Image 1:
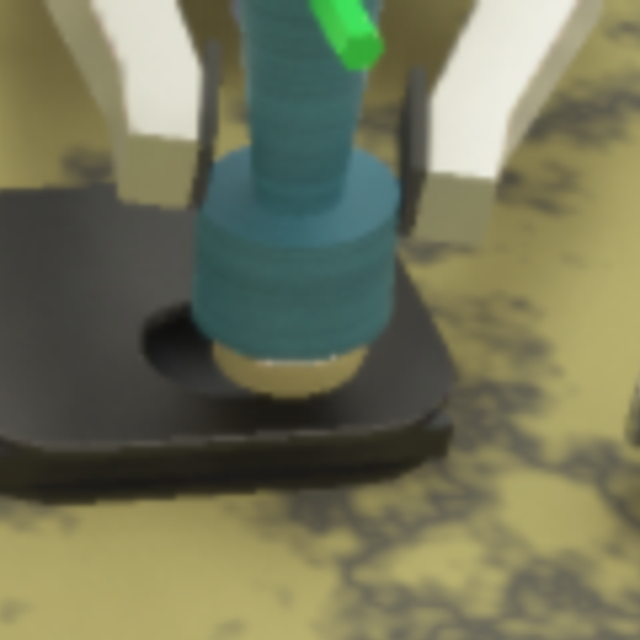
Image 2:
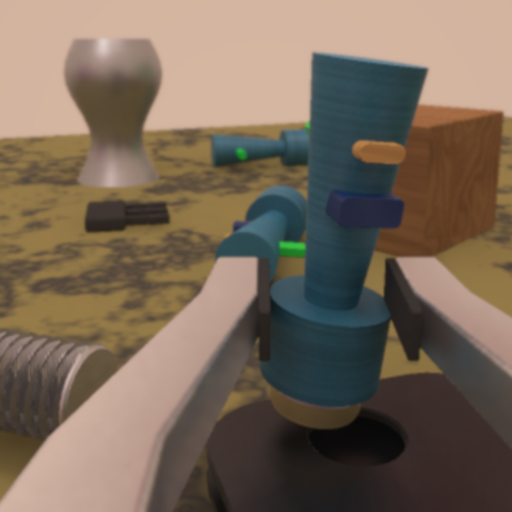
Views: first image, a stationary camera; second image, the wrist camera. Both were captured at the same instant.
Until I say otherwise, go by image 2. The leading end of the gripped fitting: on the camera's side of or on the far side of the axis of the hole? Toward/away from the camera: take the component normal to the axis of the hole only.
far side
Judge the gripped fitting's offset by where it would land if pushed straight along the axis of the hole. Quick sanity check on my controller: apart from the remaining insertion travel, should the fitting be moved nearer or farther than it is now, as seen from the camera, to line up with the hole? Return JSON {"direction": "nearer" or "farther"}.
{"direction": "nearer"}
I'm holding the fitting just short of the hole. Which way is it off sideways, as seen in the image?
Left.
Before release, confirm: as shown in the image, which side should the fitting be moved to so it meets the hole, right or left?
Right
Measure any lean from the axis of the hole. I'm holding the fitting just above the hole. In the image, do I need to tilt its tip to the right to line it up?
Yes
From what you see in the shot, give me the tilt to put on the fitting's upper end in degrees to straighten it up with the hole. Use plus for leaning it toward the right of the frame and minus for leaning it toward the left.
-7°
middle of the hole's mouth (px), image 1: (217, 348)
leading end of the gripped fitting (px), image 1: (288, 354)
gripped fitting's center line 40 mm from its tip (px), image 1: (306, 61)
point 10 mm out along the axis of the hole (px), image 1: (232, 279)
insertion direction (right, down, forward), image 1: [-0.05, 0.71, 0.71]
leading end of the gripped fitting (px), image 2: (313, 402)
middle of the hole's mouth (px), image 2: (356, 434)
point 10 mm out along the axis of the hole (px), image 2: (358, 387)
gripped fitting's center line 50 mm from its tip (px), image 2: (353, 160)
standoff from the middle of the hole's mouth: 3.8 mm
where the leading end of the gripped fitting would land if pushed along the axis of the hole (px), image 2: (313, 419)
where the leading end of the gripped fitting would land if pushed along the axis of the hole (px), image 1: (282, 380)
